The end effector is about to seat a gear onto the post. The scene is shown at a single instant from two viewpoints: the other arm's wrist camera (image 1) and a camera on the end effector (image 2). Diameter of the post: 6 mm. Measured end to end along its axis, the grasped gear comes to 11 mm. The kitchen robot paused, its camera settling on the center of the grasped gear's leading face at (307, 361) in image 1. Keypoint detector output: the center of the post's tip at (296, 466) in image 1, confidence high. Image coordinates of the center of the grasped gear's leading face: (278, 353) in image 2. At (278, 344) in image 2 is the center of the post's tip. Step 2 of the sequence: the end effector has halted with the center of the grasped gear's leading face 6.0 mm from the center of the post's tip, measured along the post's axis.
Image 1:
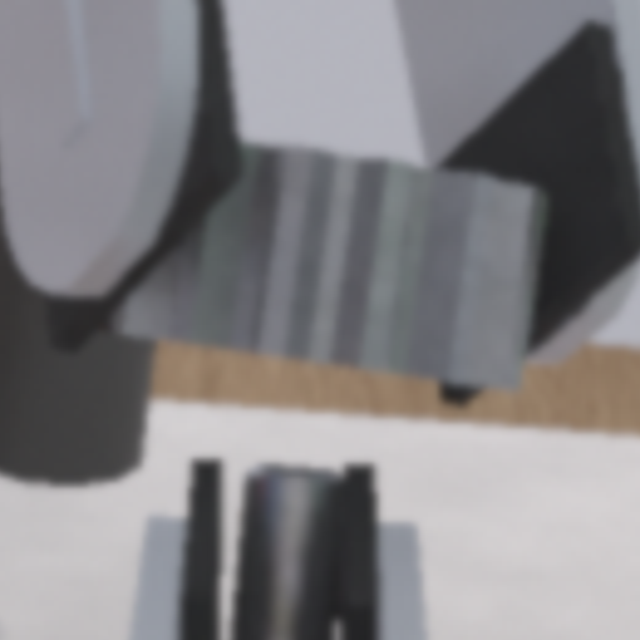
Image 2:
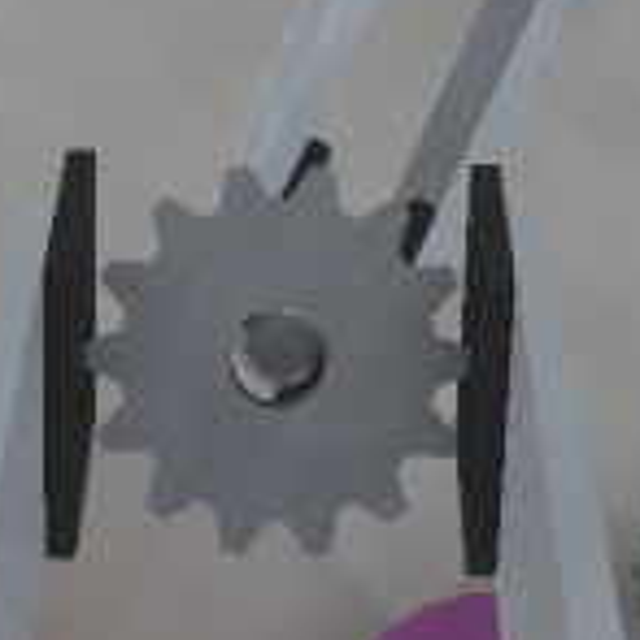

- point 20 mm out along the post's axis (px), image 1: (327, 117)
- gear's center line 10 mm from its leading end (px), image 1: (332, 187)
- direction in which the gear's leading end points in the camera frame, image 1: [-0.14, 0.99, -0.07]
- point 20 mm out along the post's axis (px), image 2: (283, 379)
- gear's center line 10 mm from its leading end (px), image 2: (278, 357)
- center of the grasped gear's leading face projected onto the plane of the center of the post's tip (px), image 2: (277, 344)
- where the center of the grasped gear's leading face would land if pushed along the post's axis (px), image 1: (298, 466)
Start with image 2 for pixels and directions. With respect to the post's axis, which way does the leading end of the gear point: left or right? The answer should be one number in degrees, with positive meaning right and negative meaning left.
0.9
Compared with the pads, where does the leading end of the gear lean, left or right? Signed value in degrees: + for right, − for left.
0.1
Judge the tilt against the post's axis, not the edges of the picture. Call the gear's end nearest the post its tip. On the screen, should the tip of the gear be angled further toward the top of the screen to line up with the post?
Yes
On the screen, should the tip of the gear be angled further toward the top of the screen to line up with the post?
Yes
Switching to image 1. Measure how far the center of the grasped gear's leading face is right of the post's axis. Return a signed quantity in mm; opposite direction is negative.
0
